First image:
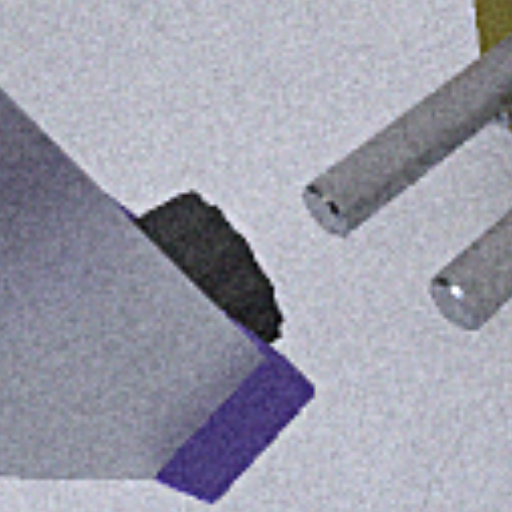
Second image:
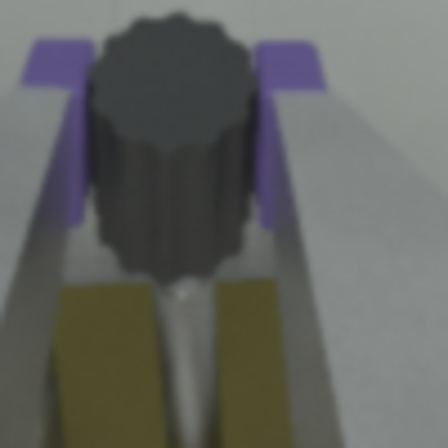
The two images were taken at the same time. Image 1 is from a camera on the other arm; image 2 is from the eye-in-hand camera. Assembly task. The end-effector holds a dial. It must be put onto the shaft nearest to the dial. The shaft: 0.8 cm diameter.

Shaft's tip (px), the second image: (180, 267)

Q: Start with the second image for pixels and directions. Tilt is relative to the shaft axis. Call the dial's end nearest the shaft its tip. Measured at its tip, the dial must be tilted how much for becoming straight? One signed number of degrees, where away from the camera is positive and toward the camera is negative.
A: -5°

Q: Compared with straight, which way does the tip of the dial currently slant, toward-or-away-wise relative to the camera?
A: Away from the camera

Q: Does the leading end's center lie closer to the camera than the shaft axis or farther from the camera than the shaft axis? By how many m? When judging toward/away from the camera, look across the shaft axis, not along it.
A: Closer, 0.003 m

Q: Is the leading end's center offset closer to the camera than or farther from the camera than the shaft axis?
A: Closer
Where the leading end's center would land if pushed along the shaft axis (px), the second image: (179, 285)

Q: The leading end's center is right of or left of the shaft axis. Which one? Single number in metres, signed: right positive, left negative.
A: 0.000

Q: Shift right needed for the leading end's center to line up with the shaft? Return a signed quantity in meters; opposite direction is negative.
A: 0.000
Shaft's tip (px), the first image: (321, 214)
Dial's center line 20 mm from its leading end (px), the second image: (172, 89)
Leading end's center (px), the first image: (230, 266)
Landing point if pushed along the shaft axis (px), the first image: (318, 200)
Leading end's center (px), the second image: (172, 207)
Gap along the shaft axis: 0.013 m

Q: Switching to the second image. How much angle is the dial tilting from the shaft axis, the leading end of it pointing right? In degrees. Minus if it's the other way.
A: -3

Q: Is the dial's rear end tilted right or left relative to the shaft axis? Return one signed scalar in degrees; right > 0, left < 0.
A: 3

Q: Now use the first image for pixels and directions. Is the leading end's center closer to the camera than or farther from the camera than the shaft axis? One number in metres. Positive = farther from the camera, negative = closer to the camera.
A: -0.002

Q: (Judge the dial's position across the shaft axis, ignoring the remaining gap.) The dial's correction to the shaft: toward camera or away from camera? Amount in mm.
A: Away from camera, 2 mm.
